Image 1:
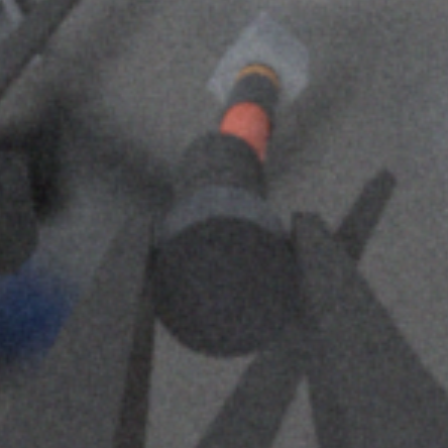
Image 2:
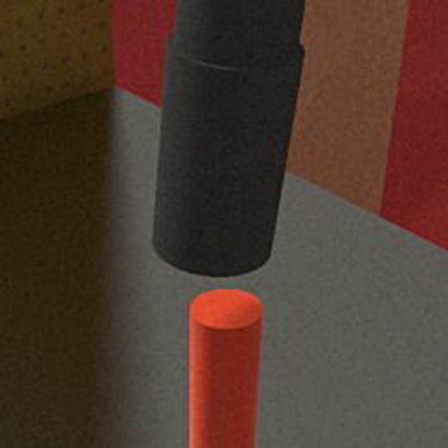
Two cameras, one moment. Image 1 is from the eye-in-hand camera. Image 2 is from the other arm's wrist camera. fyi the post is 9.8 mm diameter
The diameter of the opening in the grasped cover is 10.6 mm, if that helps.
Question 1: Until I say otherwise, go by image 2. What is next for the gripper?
Tilt the grasped cover's rear end 6 degrees left, pivoting on its leading end. Shift the grasped cover 2.1 mm right and 0.8 mm farther from the camera. Then guide it straight on.
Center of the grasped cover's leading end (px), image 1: (220, 172)
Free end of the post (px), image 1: (235, 165)
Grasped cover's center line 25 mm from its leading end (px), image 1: (221, 214)
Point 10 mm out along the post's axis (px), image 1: (232, 177)
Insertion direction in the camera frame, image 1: [0.12, -0.12, 0.99]
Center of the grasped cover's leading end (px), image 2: (211, 247)
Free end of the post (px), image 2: (226, 308)
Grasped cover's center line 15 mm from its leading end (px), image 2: (225, 130)
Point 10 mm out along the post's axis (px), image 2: (228, 240)
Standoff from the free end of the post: 9.5 mm
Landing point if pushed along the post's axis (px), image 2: (210, 311)
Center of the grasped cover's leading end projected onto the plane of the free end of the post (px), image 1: (223, 161)
